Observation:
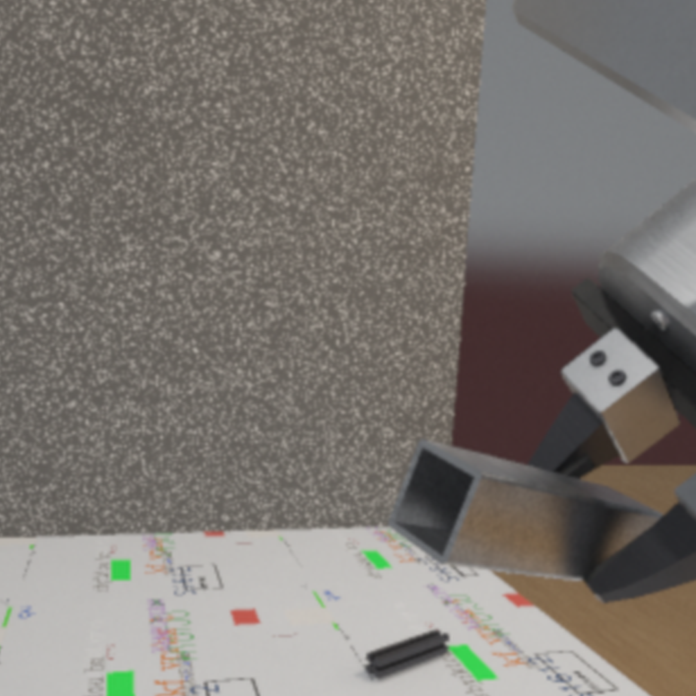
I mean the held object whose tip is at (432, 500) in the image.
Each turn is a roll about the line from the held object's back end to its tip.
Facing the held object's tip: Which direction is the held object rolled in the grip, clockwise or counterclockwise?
counterclockwise
